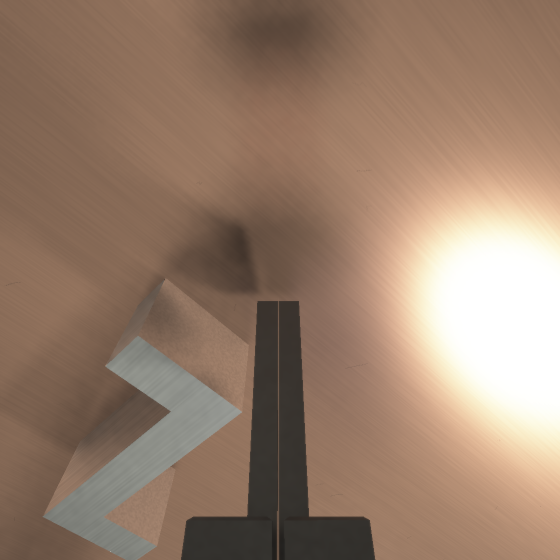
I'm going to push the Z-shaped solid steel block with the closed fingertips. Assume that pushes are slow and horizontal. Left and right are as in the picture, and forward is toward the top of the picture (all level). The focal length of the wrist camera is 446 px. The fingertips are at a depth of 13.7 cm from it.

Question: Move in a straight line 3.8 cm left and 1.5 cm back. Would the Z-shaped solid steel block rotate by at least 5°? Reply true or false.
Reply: true

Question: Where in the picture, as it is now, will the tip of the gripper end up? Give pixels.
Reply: [159, 362]

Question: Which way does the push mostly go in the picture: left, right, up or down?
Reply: left

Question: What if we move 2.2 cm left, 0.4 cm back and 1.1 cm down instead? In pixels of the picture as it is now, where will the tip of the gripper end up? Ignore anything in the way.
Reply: [210, 316]

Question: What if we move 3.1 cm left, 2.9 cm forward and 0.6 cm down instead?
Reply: [170, 227]
